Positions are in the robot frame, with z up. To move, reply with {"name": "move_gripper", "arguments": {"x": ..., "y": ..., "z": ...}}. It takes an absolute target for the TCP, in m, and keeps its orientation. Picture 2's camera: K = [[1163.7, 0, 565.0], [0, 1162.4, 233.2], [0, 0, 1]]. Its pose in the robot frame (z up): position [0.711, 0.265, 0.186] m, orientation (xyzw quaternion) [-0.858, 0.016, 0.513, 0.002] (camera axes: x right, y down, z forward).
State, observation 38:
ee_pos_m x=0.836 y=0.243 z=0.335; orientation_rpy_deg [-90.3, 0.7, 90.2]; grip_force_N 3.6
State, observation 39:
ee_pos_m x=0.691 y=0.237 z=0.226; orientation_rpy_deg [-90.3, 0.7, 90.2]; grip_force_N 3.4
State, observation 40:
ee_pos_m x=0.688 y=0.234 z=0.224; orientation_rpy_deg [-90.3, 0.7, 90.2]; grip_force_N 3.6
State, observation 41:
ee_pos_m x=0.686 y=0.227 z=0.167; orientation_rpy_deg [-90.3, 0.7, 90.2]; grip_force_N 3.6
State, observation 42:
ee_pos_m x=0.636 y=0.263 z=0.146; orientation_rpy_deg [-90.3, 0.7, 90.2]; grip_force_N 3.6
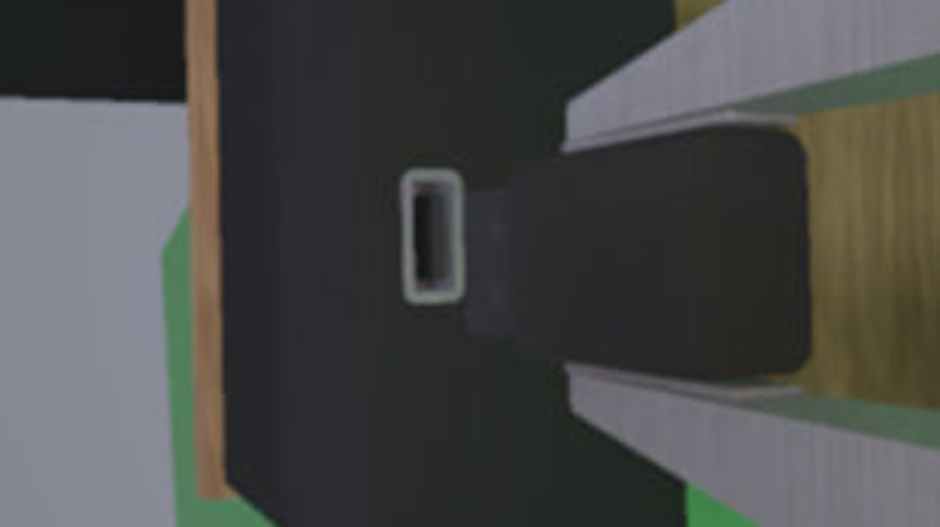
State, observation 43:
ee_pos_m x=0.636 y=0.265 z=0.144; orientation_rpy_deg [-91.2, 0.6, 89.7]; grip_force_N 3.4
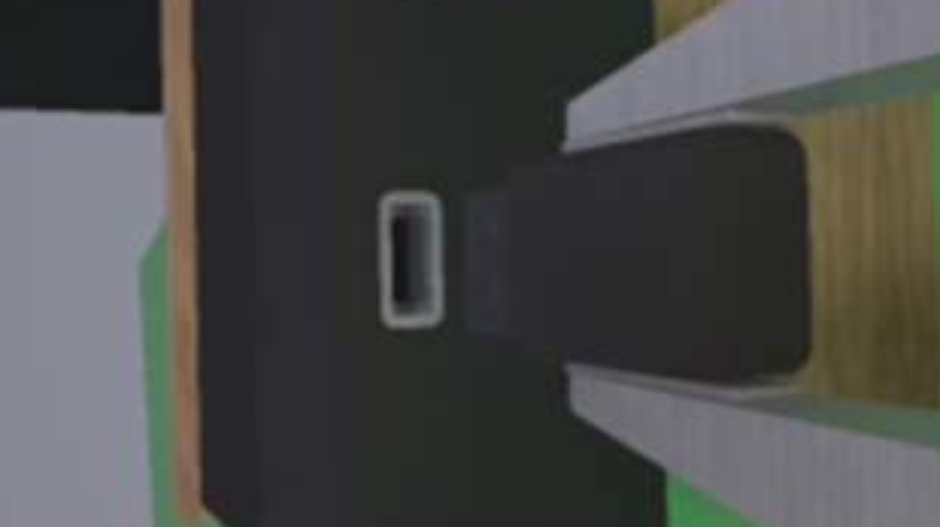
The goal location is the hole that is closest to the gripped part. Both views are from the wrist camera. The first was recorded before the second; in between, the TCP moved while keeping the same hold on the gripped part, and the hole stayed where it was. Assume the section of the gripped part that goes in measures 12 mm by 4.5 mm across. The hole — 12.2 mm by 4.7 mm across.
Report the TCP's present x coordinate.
0.636 m
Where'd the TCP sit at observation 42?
x=0.636 y=0.263 z=0.146
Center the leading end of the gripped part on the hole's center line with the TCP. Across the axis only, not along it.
{"name": "move_gripper", "arguments": {"x": 0.636, "y": 0.265, "z": 0.140}}
